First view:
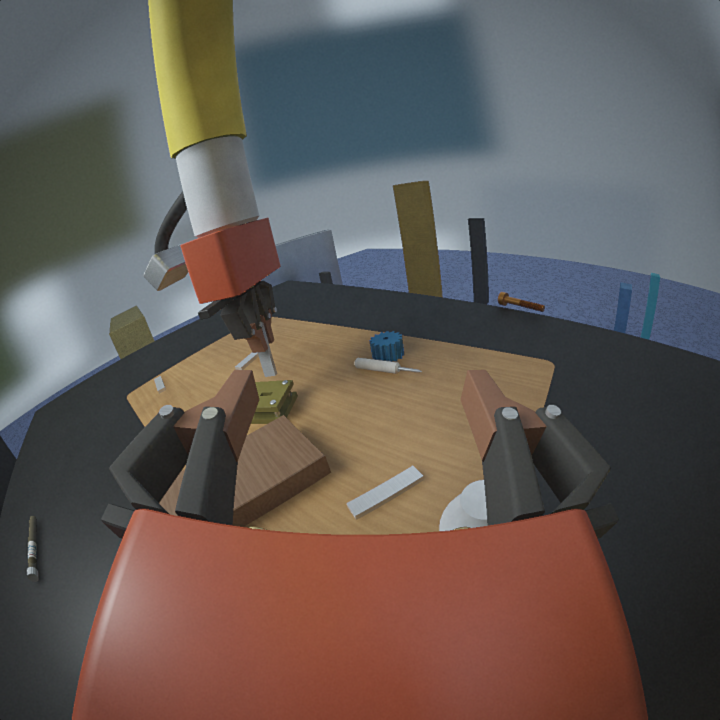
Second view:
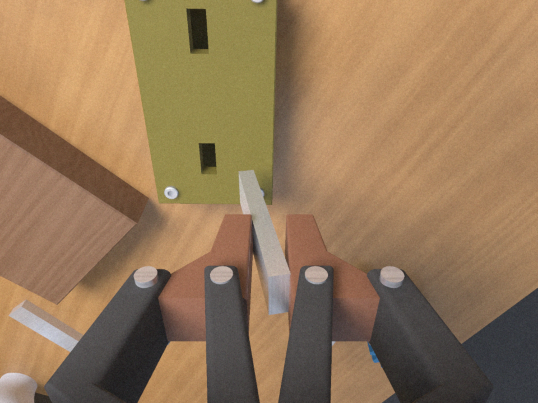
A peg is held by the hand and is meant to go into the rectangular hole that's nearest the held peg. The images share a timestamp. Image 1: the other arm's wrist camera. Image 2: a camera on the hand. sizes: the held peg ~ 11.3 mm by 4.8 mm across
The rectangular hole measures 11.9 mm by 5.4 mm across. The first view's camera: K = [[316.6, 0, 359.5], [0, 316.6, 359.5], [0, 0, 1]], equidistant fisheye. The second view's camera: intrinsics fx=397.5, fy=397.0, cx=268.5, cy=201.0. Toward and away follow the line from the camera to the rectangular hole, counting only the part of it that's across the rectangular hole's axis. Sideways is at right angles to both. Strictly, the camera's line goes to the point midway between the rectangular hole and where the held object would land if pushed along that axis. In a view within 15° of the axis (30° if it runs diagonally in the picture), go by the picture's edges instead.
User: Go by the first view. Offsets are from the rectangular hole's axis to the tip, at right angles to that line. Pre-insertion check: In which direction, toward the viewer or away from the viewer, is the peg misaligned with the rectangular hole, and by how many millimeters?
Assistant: Away from the viewer, 9.3 mm
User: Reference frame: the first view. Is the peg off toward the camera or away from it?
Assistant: away
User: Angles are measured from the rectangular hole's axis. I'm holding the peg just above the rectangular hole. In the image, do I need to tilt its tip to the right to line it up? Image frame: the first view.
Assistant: Yes
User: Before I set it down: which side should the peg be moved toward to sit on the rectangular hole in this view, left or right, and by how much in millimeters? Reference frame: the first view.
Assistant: Left, 10.6 millimeters
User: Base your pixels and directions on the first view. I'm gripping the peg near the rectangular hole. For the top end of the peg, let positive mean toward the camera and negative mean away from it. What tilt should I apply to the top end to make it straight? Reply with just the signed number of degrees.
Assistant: 11
